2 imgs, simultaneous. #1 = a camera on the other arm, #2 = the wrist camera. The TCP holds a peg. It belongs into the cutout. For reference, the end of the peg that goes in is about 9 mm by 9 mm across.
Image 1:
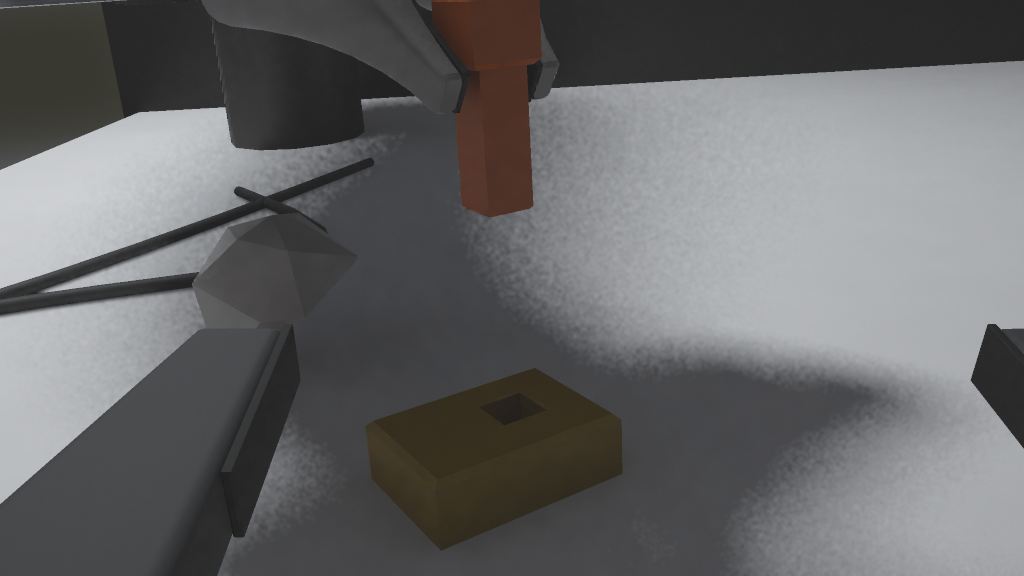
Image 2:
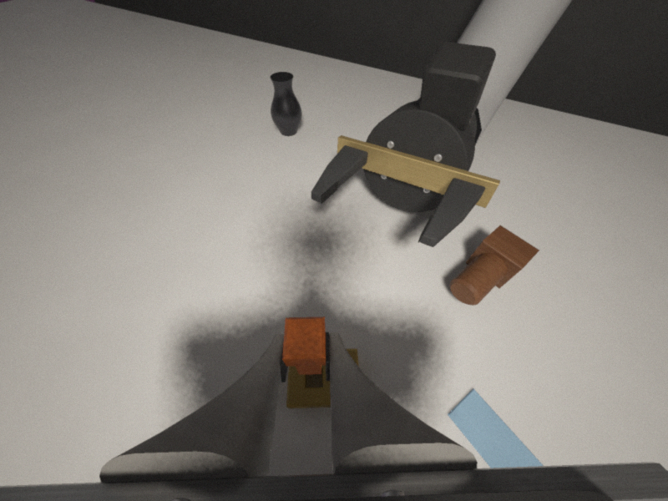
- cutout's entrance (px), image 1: (512, 406)
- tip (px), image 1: (497, 208)
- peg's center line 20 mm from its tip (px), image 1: (490, 92)
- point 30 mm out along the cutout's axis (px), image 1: (503, 254)
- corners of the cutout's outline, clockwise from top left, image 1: (478, 404), (519, 390), (547, 408), (505, 423)
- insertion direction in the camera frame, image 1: [0.05, 0.94, 0.34]
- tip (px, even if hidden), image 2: (310, 362)
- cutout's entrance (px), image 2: (314, 377)
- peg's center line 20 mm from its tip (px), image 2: (307, 349)
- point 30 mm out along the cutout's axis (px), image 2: (311, 365)
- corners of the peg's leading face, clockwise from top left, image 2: (301, 352), (320, 352), (320, 372), (300, 373)
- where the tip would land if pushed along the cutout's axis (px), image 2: (314, 379)
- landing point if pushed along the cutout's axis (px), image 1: (509, 405)
